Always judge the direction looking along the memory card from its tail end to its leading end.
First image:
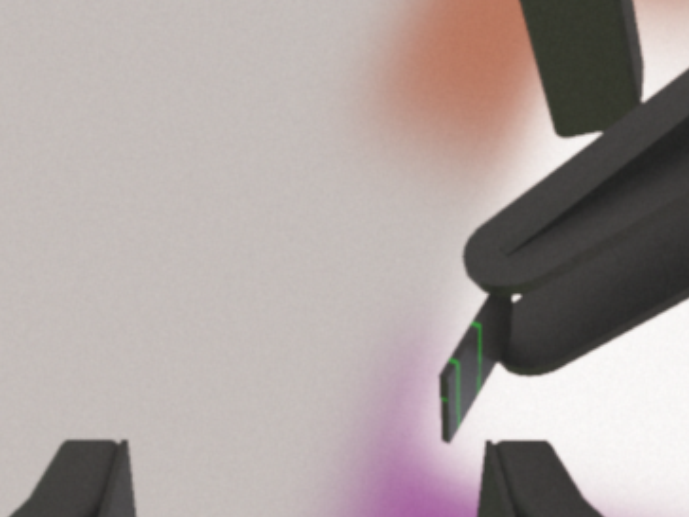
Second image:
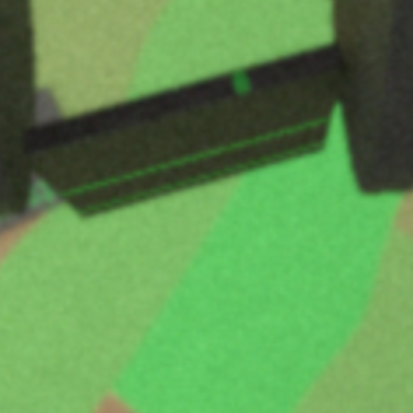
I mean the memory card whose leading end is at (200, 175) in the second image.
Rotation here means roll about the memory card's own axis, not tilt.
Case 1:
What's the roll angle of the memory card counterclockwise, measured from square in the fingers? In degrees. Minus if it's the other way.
12
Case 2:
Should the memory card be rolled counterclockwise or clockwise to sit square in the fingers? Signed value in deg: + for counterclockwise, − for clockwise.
-12
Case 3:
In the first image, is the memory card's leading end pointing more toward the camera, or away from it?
Toward
